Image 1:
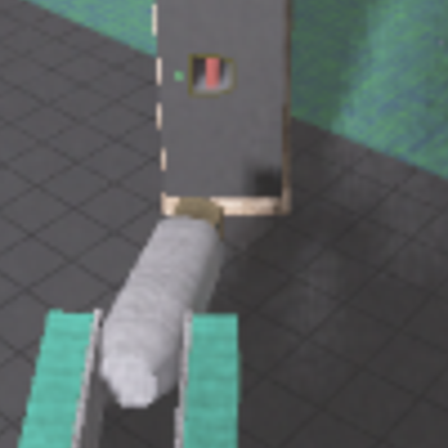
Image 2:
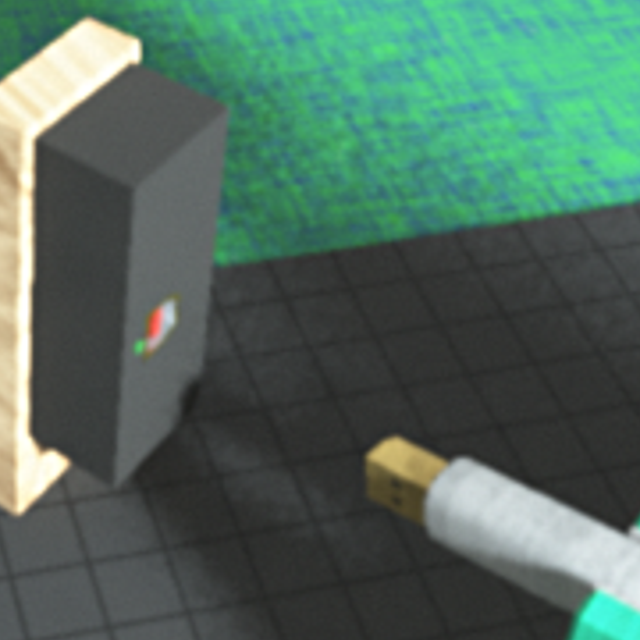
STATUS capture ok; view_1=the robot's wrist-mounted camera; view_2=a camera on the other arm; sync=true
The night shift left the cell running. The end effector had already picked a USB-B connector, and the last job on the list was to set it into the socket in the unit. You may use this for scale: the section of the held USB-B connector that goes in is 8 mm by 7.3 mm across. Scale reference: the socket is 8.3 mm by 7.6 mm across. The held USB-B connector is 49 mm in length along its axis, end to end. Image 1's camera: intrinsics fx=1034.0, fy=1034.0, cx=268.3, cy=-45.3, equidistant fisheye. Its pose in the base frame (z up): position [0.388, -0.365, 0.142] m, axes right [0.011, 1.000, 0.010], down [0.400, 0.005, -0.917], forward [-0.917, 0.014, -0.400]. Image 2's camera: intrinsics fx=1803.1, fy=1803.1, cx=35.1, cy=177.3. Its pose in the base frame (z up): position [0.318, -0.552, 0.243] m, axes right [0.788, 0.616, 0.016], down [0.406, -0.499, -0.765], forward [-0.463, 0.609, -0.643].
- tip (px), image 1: [202, 218]
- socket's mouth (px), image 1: [211, 75]
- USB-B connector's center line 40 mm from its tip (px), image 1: [145, 343]
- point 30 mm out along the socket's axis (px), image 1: [205, 160]
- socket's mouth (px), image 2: [161, 323]
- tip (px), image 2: [381, 463]
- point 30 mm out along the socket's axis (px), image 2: [321, 410]
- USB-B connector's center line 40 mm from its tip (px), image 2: [614, 582]
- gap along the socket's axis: 41 mm
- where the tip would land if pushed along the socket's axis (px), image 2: [159, 342]
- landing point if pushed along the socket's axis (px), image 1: [211, 93]

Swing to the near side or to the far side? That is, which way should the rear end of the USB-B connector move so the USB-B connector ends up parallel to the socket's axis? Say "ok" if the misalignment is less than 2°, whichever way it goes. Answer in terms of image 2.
far side

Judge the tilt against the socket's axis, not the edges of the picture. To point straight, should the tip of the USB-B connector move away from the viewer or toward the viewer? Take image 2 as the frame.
toward

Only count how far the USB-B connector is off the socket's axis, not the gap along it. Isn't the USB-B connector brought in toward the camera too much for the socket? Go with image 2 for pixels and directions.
No

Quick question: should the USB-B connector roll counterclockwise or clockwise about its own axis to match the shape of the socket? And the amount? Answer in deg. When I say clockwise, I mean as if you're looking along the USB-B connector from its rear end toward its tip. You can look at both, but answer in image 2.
Can't tell exactly from this view: somewhere between 23.0° clockwise and 6.0° counterclockwise. I'd look again from closer, or from another side.

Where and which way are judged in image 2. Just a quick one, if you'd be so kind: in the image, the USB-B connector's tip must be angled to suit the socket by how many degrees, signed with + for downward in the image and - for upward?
-1.5°

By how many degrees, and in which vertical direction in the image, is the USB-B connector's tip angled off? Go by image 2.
1.5° down

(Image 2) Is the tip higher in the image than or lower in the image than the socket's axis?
lower

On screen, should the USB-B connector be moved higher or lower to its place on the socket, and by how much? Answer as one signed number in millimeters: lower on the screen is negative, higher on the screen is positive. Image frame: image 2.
+3 mm
